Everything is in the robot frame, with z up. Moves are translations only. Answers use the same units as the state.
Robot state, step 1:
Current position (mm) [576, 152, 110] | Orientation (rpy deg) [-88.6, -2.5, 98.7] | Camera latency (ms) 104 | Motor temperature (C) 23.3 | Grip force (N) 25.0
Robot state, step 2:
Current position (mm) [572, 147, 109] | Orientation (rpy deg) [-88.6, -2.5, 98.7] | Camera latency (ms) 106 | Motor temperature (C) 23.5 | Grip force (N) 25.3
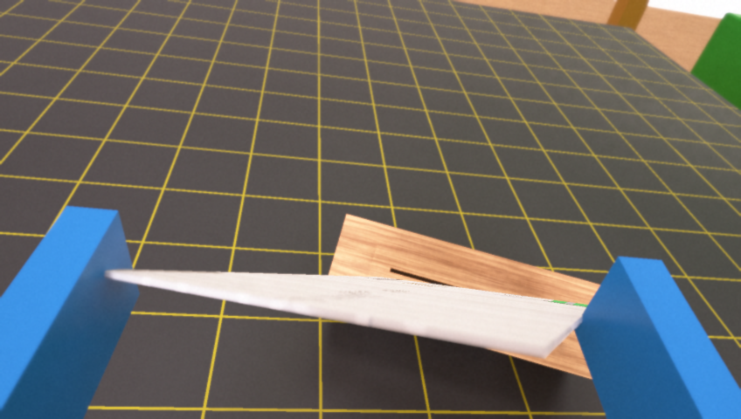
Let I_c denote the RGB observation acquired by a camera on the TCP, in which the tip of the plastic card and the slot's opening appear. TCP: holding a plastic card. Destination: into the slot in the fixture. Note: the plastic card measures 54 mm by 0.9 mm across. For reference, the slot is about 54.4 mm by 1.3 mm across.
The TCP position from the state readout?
[572, 147, 109]

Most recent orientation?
[-88.6, -2.5, 98.7]

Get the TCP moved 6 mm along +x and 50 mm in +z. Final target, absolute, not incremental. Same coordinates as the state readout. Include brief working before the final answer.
Now at [572, 147, 109]
Move by [6, 0, 50]
x: 572 + 6 = 578
y: 147 + 0 = 147
z: 109 + 50 = 159
Answer: [578, 147, 159]
